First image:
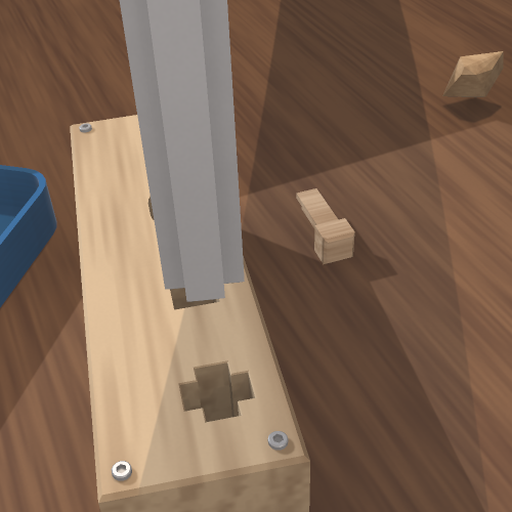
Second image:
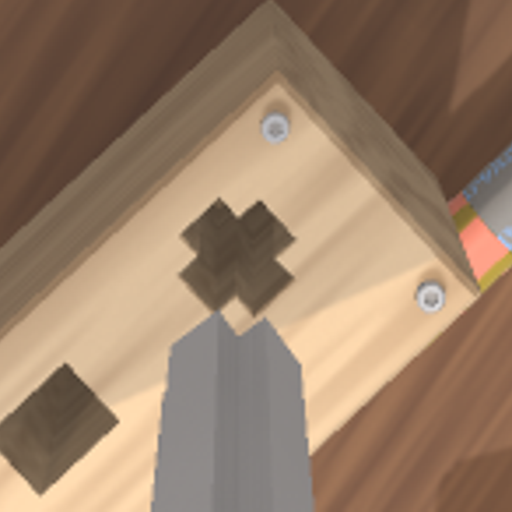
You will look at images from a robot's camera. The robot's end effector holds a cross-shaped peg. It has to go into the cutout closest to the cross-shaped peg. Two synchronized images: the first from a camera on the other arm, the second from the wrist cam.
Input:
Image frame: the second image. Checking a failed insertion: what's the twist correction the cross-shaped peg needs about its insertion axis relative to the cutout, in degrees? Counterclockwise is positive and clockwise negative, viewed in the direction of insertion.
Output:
6°
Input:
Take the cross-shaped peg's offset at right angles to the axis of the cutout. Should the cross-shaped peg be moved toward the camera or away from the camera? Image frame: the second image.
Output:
toward the camera
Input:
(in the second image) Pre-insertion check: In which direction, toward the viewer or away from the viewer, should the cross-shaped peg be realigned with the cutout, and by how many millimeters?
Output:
Toward the viewer, 0.6 mm
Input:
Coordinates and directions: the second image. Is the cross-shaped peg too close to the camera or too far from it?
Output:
Too far
